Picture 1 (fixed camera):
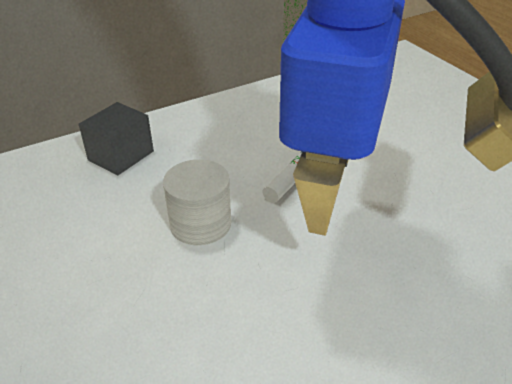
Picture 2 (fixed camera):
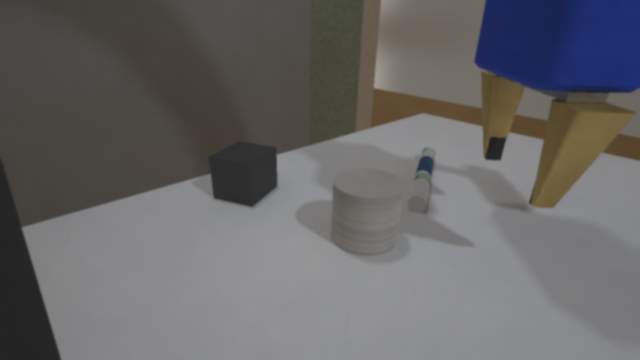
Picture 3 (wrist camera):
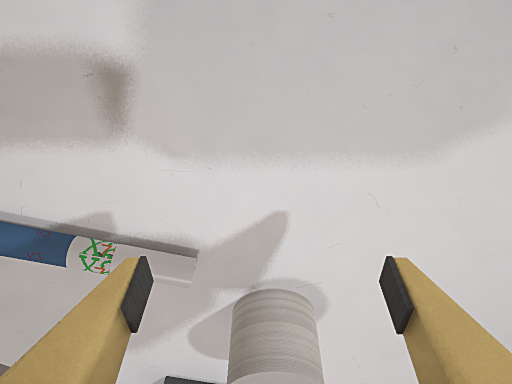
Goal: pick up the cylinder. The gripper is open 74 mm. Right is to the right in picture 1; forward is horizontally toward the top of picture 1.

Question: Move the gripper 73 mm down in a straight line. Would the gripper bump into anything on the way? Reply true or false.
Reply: true
